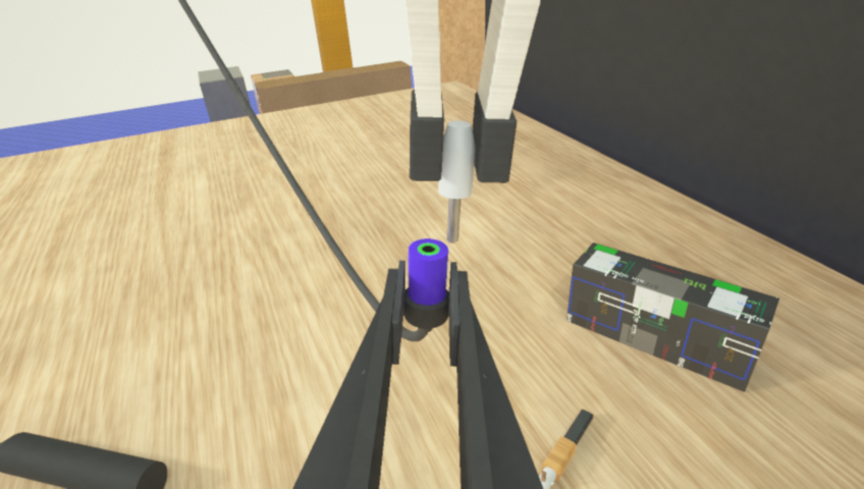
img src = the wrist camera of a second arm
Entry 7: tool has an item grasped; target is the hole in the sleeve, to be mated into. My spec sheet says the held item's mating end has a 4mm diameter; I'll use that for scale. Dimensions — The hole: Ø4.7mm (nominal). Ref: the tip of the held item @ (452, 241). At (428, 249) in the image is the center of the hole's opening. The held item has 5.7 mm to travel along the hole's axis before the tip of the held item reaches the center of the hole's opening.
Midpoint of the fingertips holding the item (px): (456, 163)
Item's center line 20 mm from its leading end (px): (455, 185)
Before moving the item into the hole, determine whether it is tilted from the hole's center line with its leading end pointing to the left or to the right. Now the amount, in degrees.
0 deg
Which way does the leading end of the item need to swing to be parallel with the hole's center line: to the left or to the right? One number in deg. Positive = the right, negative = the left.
0
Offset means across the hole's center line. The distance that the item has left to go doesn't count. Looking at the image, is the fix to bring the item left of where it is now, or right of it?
The fix is to bring it left.
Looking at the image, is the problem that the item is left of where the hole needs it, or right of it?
It's right of it.
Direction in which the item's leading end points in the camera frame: [-0.03, 0.86, 0.51]
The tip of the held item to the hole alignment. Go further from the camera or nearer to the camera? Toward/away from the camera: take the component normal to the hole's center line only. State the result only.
Further
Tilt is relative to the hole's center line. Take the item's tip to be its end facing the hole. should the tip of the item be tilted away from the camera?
yes
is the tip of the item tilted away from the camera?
no
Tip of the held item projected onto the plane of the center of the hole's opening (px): (451, 255)
